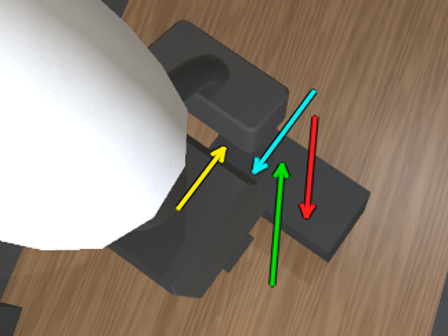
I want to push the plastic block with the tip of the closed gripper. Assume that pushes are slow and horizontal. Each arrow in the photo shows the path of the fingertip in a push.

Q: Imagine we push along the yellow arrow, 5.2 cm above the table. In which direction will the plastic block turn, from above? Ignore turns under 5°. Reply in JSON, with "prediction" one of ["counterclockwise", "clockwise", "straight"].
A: {"prediction": "clockwise"}

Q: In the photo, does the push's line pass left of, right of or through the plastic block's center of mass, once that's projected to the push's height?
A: Left of it

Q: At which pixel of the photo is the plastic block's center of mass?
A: (287, 188)

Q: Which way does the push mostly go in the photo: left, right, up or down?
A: up

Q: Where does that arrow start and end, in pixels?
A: From (178, 208) to (223, 148)
